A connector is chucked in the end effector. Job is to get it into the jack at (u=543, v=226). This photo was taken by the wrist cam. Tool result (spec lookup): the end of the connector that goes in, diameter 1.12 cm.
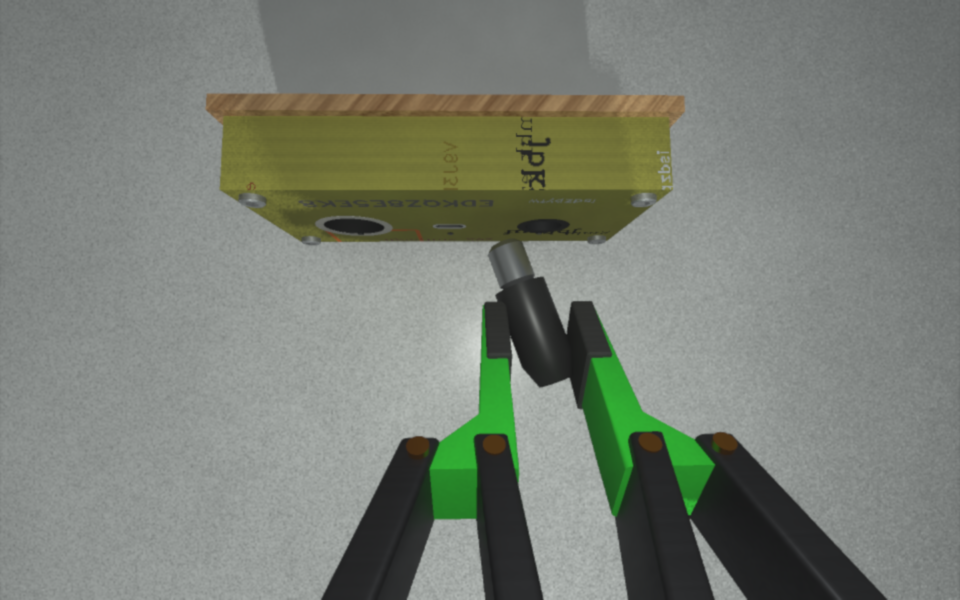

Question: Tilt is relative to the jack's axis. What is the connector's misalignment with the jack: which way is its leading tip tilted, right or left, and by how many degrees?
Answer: Left, 20 degrees
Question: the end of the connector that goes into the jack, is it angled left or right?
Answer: left
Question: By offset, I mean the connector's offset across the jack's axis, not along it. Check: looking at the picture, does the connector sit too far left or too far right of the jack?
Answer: Too far left
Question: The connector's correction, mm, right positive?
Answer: 13 mm
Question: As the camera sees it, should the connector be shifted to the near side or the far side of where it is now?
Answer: the far side
